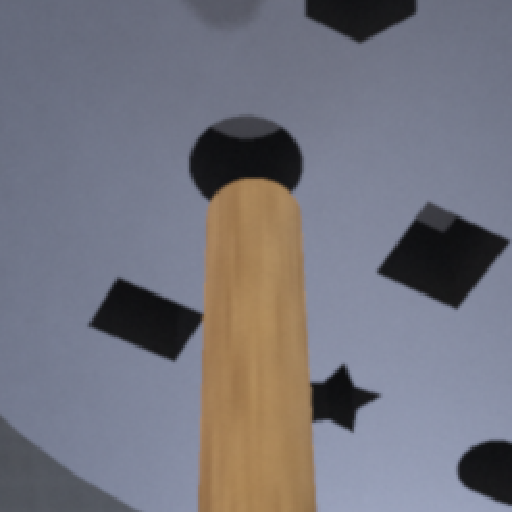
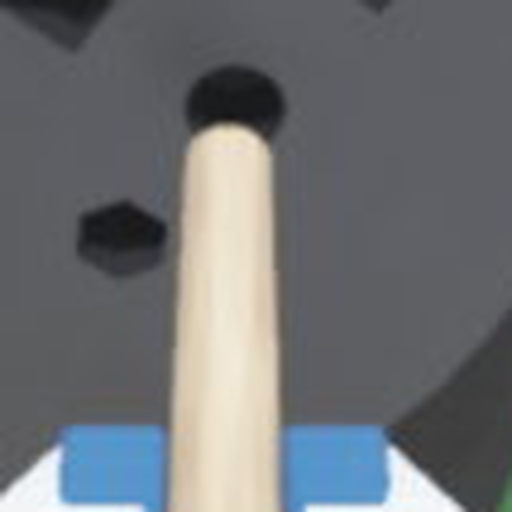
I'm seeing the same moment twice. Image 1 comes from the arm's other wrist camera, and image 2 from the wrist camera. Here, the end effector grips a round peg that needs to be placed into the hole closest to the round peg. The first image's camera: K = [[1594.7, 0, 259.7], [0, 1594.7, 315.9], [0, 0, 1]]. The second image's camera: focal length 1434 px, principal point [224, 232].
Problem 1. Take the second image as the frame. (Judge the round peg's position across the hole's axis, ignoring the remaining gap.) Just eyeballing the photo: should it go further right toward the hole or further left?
It should go further right.

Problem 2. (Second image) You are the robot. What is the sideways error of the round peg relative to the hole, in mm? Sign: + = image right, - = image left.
-0.6 mm
